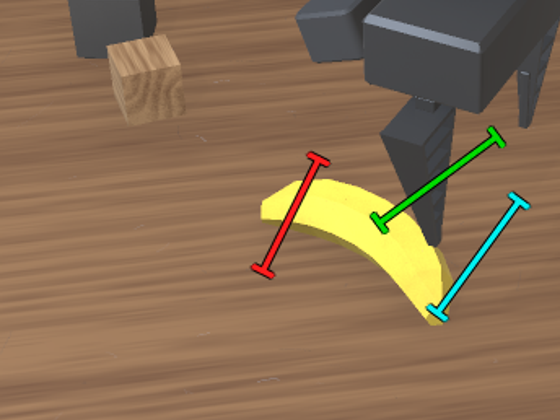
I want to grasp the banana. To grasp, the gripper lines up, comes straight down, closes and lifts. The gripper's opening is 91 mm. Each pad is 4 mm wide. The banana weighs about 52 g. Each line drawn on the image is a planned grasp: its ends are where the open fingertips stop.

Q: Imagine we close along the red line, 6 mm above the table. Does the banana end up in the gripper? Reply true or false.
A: true
